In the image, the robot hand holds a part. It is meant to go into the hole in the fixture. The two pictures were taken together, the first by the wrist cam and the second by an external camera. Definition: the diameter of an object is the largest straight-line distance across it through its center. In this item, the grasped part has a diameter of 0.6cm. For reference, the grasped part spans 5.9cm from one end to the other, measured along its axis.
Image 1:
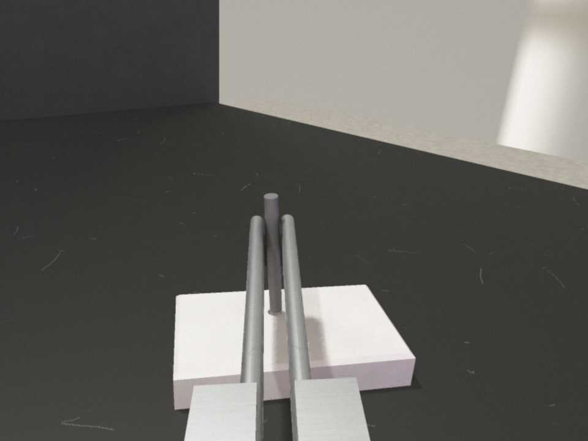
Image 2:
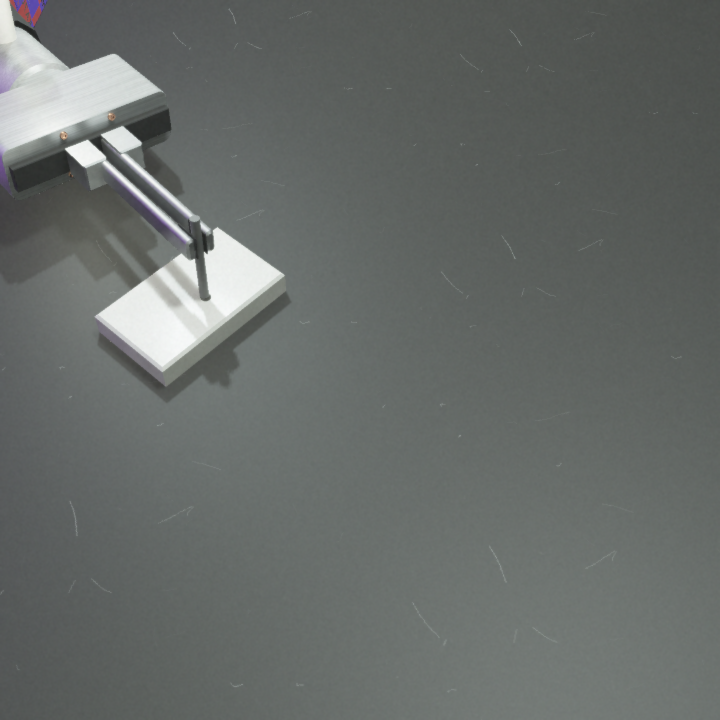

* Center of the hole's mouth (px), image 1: [274, 311]
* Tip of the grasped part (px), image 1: [275, 309]
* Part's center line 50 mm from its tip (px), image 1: [271, 215]
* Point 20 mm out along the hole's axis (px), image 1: [276, 274]
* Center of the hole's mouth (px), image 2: [205, 297]
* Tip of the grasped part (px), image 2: [204, 294]
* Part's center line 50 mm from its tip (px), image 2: [196, 230]
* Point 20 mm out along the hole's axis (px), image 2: [202, 275]
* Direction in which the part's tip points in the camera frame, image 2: [-0.02, 0.69, 0.73]
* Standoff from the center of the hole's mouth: 0.002 m
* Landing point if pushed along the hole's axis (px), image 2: [204, 297]
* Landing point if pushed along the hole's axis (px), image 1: [275, 312]

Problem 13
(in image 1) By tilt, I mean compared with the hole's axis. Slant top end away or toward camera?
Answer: away

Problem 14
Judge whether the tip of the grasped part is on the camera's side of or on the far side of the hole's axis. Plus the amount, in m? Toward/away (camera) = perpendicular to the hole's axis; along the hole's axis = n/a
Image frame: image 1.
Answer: Camera's side, 0.001 m

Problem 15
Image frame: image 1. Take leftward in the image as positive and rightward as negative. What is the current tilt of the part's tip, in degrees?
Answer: -4°

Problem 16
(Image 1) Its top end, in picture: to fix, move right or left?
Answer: right

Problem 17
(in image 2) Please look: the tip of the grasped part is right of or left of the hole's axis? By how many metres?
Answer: Left, 0.001 m

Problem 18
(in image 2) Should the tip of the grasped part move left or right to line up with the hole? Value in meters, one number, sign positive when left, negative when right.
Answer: -0.001

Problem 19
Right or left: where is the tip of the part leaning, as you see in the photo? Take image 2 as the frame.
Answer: left

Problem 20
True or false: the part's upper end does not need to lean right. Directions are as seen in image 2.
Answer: true
